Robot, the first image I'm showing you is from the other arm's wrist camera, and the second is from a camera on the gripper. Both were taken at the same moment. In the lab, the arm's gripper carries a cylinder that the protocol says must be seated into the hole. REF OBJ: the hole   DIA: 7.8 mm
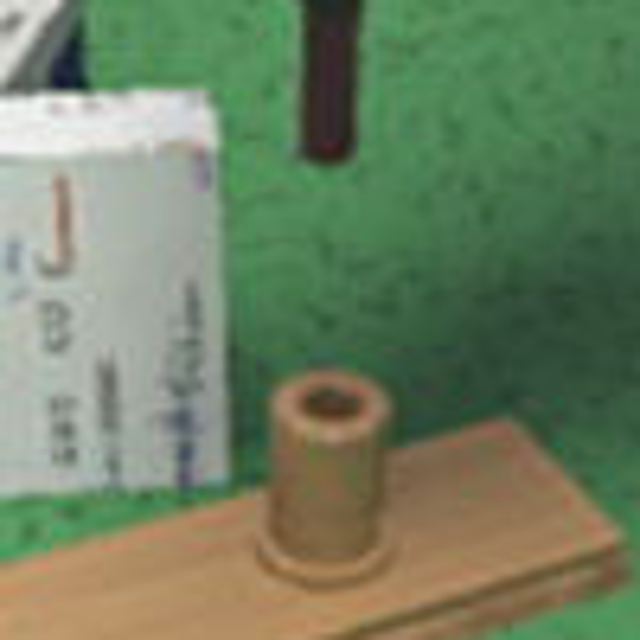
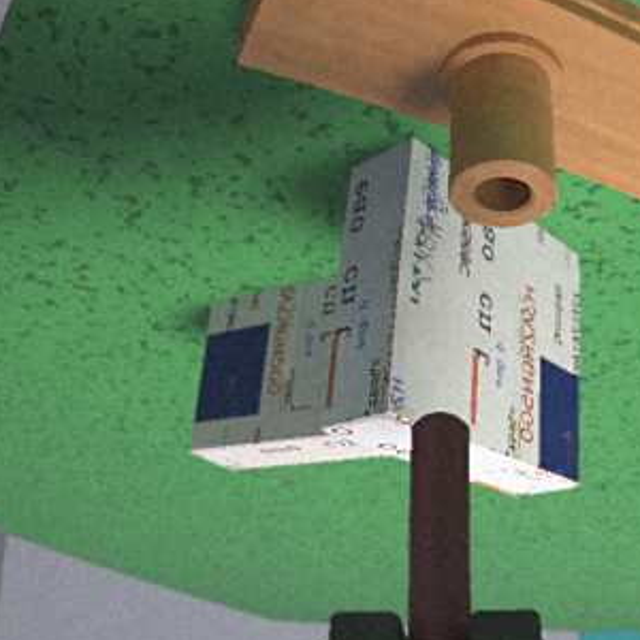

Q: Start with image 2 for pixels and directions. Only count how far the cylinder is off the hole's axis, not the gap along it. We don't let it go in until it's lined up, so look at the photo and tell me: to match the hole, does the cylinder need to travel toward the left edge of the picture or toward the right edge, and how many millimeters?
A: Toward the right edge, 8.0 mm
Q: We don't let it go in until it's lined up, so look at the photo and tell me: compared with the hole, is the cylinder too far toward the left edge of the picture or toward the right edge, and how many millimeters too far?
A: Toward the left edge, 8.0 mm
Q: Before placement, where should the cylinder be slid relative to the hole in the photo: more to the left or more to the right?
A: It should be slid more to the right.
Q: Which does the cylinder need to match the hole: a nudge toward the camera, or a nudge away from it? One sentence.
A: It needs a nudge toward the camera.
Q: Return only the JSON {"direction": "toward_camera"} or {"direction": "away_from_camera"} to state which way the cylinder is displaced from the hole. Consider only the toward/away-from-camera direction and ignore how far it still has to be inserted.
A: {"direction": "away_from_camera"}
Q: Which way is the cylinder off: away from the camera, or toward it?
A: away
